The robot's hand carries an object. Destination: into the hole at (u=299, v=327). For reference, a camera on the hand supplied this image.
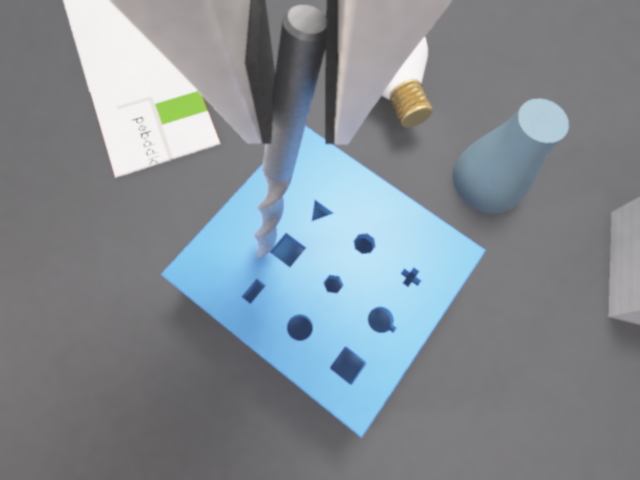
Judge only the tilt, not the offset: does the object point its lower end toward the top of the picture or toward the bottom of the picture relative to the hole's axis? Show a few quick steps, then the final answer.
Lower end at (262, 250)
50 mm back along its center line: (278, 167)
If it were straight, that would be at (243, 184)
The difference has a component of 19.3 px toward the top of the picture
At about 4.04 px/mm, that's 19.3 / 4.04 = 4.8 mm
Its tail end leans asin(4.8 / 50) = 6° that way, so its lower end points toward the bottom of the picture
Answer: down
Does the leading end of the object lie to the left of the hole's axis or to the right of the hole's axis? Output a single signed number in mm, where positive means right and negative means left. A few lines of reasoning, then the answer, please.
Lower end at (262, 250), hole at (299, 327)
Gap along the axis ≈ 0.7 mm
Pushed straight in, it lands at (262, 251)
Its miss has a component of 39.9 px left
Scale that way ≈ 3.1 px/mm
Offset = 39.9 / 3.1 = 12.9 mm
Answer: -12.9
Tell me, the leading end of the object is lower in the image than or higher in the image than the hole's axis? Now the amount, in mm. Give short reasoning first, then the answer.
Lower end at (262, 250), hole at (299, 327)
Gap along the axis ≈ 0.7 mm
Pushed straight in, it lands at (262, 251)
Its miss has a component of 75.7 px toward the top of the picture
Scale that way ≈ 3.04 px/mm
Offset = 75.7 / 3.04 = 24.9 mm
Answer: higher, 24.9 mm
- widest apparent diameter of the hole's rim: 27 px
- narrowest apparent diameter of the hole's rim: 26 px
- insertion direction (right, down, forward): [-0.04, 0.32, 0.95]
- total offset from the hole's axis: 28.0 mm
